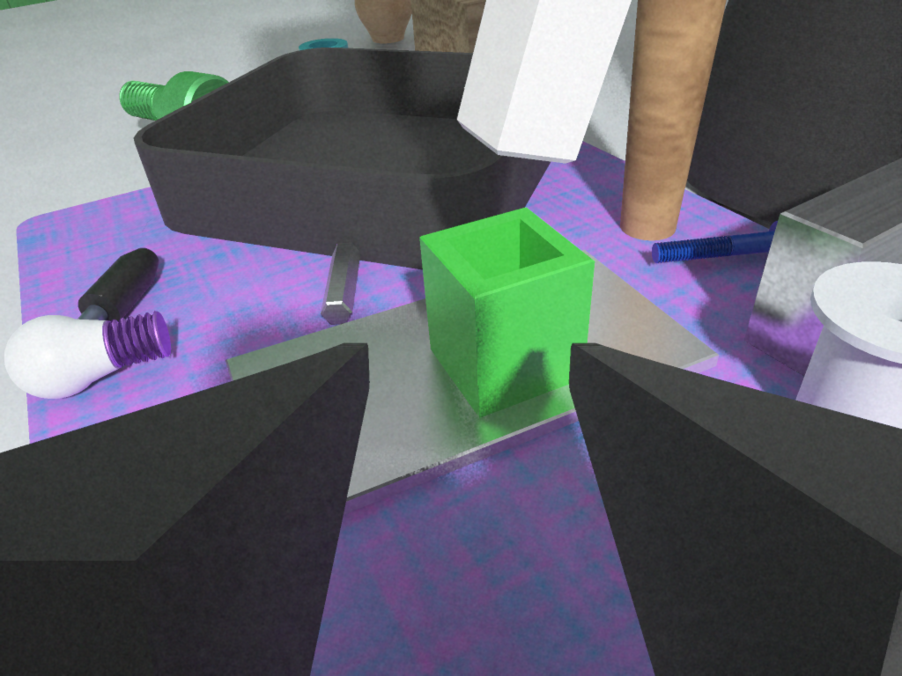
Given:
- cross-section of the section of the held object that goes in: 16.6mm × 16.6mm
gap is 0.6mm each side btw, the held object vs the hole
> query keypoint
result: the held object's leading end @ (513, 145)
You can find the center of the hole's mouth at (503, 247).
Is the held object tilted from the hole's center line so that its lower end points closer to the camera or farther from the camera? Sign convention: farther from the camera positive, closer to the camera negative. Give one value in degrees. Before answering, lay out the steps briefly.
If it were straight, the held object would be seen about 68° from end-on
It's seen about 77° from end-on
Its top leans 77 - 68 = 9° farther from the camera, so its lower end points closer to the camera
Answer: -9
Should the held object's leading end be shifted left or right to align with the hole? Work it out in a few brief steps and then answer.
Lower end at (513, 145), hole at (503, 247)
Gap along the axis ≈ 21.2 mm
Pushed straight in, it lands at (513, 245)
Its miss has a component of 9.7 px right
Scale that way ≈ 4.92 px/mm
Offset = 9.7 / 4.92 = 2.0 mm
Answer: left
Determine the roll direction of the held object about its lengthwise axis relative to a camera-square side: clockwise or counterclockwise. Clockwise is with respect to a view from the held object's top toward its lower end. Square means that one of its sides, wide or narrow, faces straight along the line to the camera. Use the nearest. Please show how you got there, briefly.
Across its lower end, its midline runs from (479, 140) to (545, 149)
Square to the camera, that would run from (475, 134) to (551, 156)
So it's rolled about 33° counterclockwise
Answer: counterclockwise
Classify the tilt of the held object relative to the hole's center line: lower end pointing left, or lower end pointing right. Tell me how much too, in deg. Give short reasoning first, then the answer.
Lower end at (513, 145)
20 mm back along its center line: (547, 29)
If it were straight, that would be at (513, 28)
The difference has a component of 34.5 px right
At about 6.04 px/mm, that's 34.5 / 6.04 = 5.7 mm
Its top leans asin(5.7 / 20) = 17° that way, so its lower end points left
Answer: 17° left
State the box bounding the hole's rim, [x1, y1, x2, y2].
[445, 218, 564, 279]
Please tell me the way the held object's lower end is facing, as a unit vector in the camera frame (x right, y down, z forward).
[-0.24, 0.83, 0.50]
